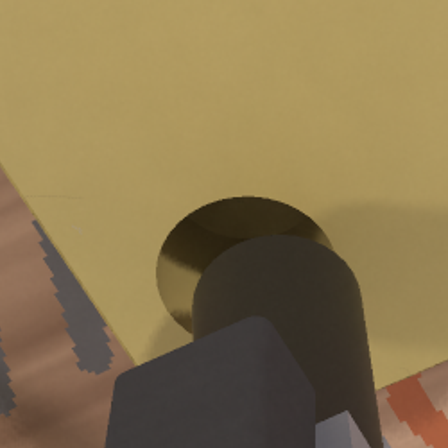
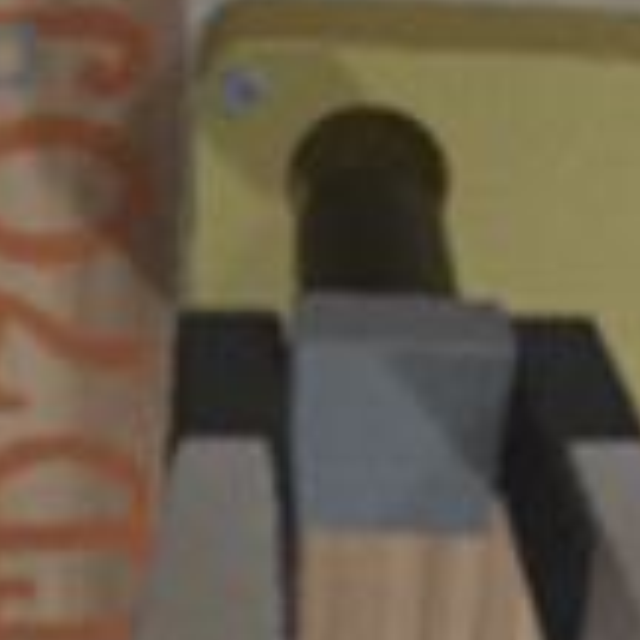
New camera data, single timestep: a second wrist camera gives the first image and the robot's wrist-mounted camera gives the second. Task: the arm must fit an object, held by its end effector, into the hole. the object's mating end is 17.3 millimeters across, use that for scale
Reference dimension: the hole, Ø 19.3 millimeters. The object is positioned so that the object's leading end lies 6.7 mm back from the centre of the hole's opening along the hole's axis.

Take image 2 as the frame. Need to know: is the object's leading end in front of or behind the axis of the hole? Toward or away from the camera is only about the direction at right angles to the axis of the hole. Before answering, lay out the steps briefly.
Image 2: tip at (369,232), hole at (367,184)
Image 1: tip at (276,297), hole at (247,275)
Let g be the gap along the axis, d the offset away from image 2's camera, and s the offset to the right in image 2
s ≈ -0.8 mm
In image 2 it looks 5.4 mm out along the axis: 0.34 g + 0.94 d + 0.01 s = 5.4
In image 1 it looks 2.2 mm out along the axis: 0.53 g - 0.56 d - 0.64 s = 2.2
Solving: g = 6.7 mm, d = 3.3 mm
So: Behind
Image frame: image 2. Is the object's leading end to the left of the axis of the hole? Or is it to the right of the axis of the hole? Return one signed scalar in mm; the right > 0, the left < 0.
-0.8
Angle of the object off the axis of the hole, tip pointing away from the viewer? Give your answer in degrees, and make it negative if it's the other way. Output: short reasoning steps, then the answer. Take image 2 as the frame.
If it were straight, the object would be seen about 21° from end-on
It's seen about 23° from end-on
Its rear end leans 23 - 21 = 2° away from the viewer, so its tip points toward the viewer
So: -2
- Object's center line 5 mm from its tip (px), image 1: (278,323)
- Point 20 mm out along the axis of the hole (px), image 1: (246,384)
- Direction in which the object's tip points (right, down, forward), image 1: [-0.11, -0.50, 0.86]
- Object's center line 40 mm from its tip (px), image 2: (390,399)
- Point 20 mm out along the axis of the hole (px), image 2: (379,247)
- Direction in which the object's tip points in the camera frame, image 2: [0.04, -0.45, 0.89]
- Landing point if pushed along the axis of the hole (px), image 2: (365,211)
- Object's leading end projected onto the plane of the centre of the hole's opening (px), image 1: (276,262)
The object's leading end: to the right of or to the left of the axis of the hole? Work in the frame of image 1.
Right
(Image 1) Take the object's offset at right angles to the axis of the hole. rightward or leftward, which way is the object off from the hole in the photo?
rightward
